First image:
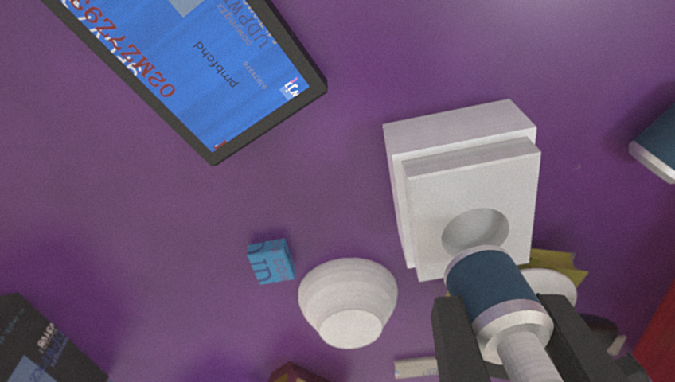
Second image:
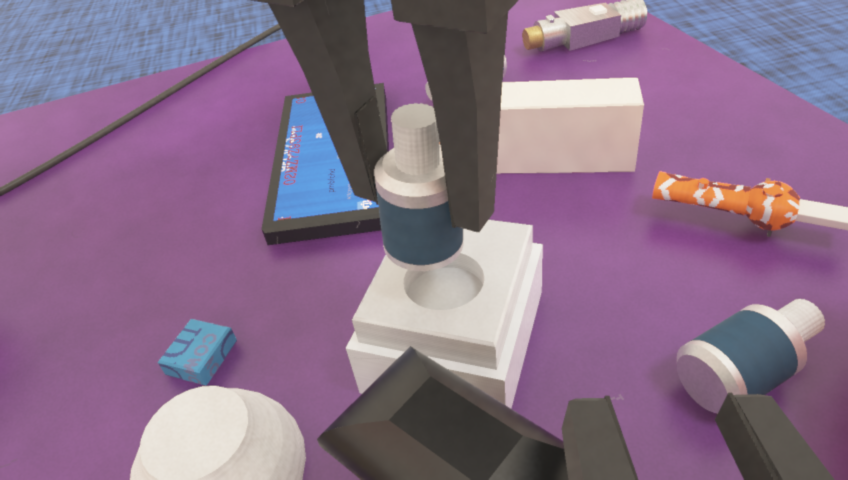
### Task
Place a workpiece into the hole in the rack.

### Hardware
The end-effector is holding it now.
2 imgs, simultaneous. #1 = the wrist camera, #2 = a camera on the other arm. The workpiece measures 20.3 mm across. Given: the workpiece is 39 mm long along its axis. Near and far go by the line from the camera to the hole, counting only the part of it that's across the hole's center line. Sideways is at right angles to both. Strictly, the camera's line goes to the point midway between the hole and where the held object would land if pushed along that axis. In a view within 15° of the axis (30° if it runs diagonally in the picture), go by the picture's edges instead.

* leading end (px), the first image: (474, 266)
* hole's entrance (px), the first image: (475, 234)
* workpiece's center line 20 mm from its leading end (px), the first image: (504, 321)
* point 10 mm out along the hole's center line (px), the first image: (485, 257)
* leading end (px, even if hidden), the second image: (423, 248)
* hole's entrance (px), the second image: (443, 279)
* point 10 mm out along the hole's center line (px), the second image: (440, 252)
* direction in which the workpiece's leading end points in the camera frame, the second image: [0.05, 0.74, 0.68]
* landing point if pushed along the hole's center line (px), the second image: (428, 280)
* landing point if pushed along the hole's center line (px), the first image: (463, 239)

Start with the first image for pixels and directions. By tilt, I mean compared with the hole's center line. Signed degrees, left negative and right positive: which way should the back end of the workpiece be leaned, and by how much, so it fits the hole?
-3°

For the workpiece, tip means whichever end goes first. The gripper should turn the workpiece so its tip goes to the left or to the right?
So the tip goes to the right.

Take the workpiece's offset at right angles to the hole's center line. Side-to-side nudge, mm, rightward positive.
4.0 mm

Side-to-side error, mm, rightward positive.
-4.0 mm
